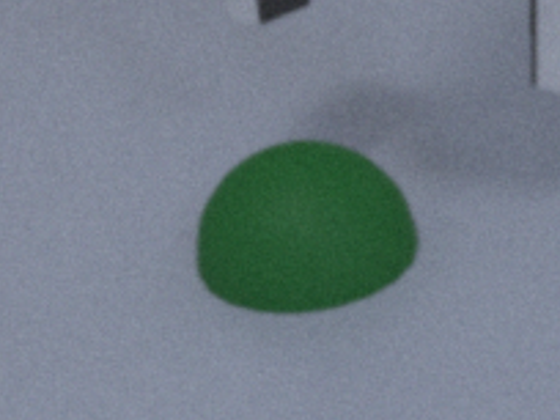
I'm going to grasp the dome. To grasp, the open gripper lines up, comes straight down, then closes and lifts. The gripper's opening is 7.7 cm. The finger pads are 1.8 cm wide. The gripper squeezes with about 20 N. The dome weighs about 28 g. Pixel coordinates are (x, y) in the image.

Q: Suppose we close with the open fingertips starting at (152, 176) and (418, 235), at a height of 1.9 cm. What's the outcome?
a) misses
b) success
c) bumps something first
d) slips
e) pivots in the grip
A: d
